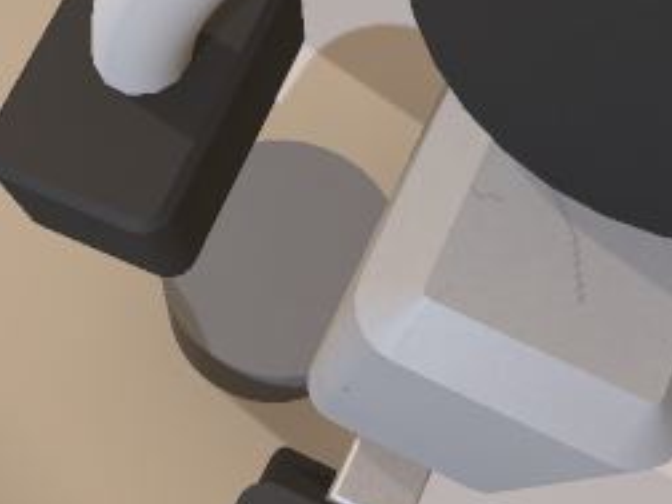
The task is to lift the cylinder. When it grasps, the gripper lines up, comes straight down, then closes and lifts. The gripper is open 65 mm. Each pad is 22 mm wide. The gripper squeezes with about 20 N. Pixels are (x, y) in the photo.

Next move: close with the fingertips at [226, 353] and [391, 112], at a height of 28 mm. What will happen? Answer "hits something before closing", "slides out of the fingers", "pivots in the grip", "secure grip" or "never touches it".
hits something before closing
